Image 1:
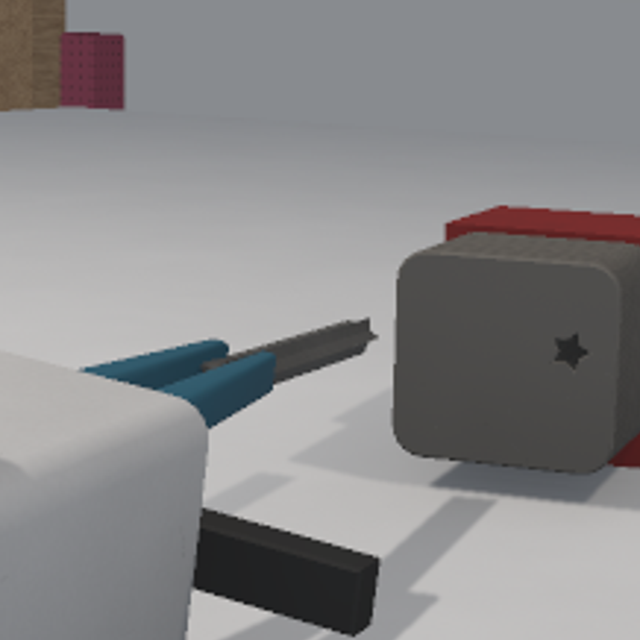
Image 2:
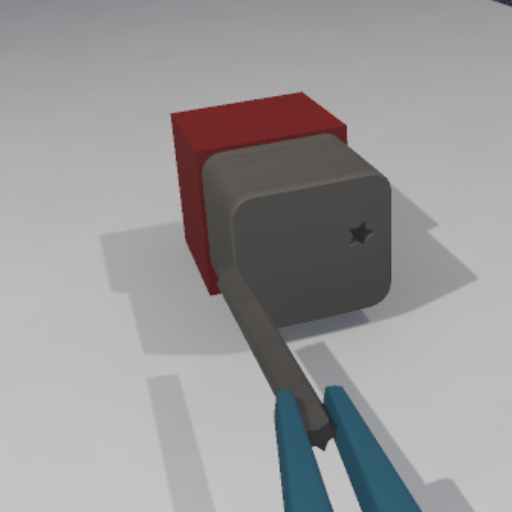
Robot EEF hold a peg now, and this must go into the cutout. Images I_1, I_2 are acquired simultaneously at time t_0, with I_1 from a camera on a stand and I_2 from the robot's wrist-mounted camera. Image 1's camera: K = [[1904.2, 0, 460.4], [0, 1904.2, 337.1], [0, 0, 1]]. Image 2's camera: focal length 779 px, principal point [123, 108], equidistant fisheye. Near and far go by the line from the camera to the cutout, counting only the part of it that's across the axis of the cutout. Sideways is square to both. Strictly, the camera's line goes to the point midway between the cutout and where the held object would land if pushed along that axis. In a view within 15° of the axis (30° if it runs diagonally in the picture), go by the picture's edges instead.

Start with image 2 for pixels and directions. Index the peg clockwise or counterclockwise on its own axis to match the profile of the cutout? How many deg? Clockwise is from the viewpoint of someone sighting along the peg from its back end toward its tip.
7° counterclockwise

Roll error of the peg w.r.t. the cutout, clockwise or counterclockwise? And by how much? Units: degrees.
7° clockwise

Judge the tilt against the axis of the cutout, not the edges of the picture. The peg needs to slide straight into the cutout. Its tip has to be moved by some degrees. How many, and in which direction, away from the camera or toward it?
2 degrees, toward the camera.

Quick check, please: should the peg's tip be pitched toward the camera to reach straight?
Yes

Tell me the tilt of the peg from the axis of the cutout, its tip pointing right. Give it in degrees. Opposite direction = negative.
-1
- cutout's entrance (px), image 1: [569, 352]
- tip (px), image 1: [361, 334]
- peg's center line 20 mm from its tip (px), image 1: [326, 345]
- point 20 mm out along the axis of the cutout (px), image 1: [544, 368]
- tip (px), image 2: [228, 274]
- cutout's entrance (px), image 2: [360, 235]
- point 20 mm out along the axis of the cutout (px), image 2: [389, 265]
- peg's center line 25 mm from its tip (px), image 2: [253, 318]
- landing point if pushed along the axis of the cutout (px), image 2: [220, 258]
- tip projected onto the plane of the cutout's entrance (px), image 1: [377, 327]
